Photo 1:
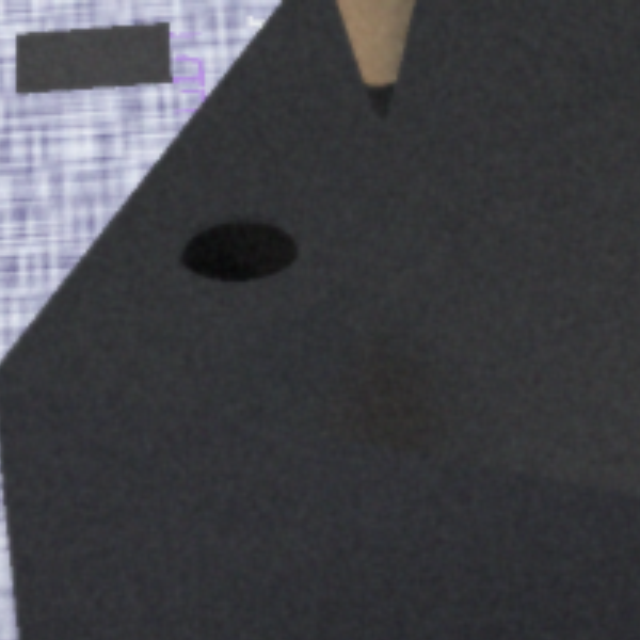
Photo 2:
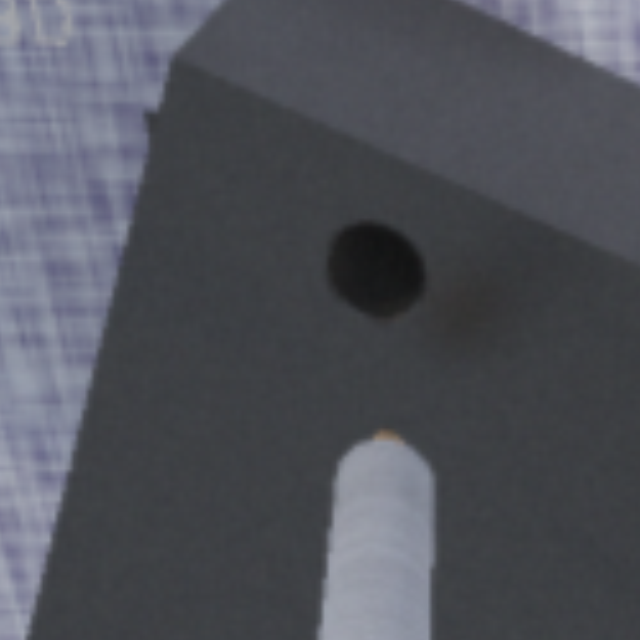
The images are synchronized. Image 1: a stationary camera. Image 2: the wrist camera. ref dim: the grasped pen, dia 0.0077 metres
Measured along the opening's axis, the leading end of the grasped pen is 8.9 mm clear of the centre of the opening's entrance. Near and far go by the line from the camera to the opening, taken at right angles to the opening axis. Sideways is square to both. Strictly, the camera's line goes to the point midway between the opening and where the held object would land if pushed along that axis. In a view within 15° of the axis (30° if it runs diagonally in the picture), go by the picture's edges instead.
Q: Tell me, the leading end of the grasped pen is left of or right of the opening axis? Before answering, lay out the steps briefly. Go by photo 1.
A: Leading end at [381, 115], opening at [239, 247]
Gap along the axis ≈ 8.9 mm
Pushed straight in, it lands at [385, 225]
Its miss has a component of 146.5 px right
Scale that way ≈ 14.18 px/mm
Offset = 146.5 / 14.18 = 10.3 mm
So: Right

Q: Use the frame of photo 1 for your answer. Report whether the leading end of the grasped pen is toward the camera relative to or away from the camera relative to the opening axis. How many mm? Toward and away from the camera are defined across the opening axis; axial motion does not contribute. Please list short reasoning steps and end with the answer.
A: Photo 1: leading end at [381, 115], opening at [239, 247]
Photo 2: leading end at [388, 431], opening at [375, 273]
Let g be the gap along the axis, d the offset away from photo 1's camera, and s the offset to the right in photo 1
s ≈ 10.3 mm
In photo 1 it looks 8.4 mm out along the axis: 0.85 g + 0.53 d - 0.01 s = 8.4
In photo 2 it looks 7.1 mm across the axis (right is positive): 0.84 d + 0.54 s = 7.1
Solving: g = 8.9 mm, d = 1.8 mm
So: Away, 1.8 mm

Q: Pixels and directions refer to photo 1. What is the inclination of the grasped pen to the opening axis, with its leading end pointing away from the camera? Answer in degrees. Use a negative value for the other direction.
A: -10
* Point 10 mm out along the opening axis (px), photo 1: [232, 124]
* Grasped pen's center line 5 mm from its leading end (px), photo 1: [378, 47]
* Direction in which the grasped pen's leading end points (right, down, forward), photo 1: [0.09, 0.87, 0.49]
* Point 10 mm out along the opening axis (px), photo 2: [350, 316]
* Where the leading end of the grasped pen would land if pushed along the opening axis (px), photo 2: [408, 389]

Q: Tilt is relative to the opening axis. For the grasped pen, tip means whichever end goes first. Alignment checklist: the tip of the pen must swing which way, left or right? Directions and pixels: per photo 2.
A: right
